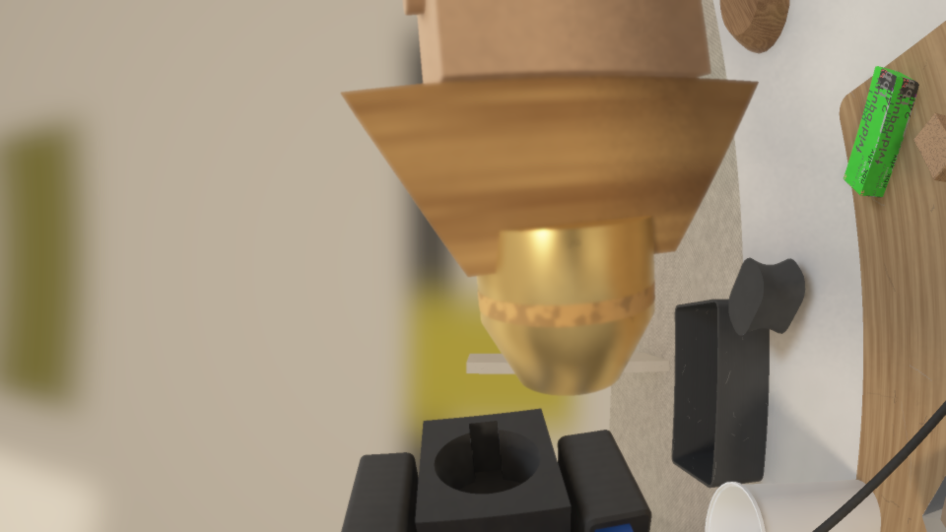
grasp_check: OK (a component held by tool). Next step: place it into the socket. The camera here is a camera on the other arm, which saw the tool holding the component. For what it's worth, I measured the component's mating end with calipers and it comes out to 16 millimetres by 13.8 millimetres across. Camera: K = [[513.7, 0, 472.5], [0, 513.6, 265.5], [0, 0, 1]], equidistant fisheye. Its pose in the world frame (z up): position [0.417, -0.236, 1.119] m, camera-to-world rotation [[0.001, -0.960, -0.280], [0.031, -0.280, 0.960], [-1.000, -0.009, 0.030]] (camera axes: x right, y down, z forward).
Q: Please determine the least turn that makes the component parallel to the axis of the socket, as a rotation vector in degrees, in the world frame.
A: [1, 0, -5]
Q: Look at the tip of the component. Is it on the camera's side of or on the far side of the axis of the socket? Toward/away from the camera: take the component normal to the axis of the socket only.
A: camera's side
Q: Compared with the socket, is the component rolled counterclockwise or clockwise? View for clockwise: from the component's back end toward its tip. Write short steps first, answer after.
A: Across its tip, its midline runs from (520, 381) to (616, 364)
Matched to the socket, that would run from (519, 379) to (618, 367)
So it's rolled about 7° counterclockwise
Answer: counterclockwise
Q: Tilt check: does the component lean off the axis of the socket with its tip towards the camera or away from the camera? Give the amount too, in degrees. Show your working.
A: If it were straight, the component would be seen about 61° from end-on
It's seen about 67° from end-on
Its back end leans 67 - 61 = 6° away from the camera, so its tip points towards the camera
Answer: towards, 6°
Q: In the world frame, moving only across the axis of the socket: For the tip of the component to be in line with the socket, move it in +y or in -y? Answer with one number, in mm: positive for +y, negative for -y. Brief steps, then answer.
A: Move right ≈ -9.1 mm, along [0.10, -0.01, -1.00]
Move away from the camera ≈ 19.3 mm, along [0.00, 1.00, -0.01]
y: -9.1 × -0.01 + 19.3 × 1.0 = 19.4 mm
Answer: 19.4
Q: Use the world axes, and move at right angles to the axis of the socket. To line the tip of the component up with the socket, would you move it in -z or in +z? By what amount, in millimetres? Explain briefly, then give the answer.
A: Move right ≈ -9.1 mm, along [0.10, -0.01, -1.00]
Move away from the camera ≈ 19.3 mm, along [0.00, 1.00, -0.01]
z: -9.1 × -1.0 + 19.3 × -0.01 = 8.9 mm
Answer: +z, 8.9 mm
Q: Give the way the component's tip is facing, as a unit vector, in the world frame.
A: [-0.99, -0.09, -0.09]
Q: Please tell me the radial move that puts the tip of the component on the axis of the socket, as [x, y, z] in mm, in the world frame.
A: [-0.9, 19.4, 8.9]
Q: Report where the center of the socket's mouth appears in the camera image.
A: (487, 459)
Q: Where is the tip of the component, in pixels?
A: (570, 373)
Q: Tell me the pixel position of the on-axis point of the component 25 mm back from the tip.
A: (548, 60)
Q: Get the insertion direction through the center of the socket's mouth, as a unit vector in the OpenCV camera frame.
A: [0.10, 0.96, 0.28]
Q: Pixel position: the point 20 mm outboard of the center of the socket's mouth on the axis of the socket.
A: (473, 326)
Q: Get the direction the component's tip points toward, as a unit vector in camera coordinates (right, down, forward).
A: [0.09, 0.98, 0.19]
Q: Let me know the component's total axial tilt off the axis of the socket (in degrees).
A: 5°
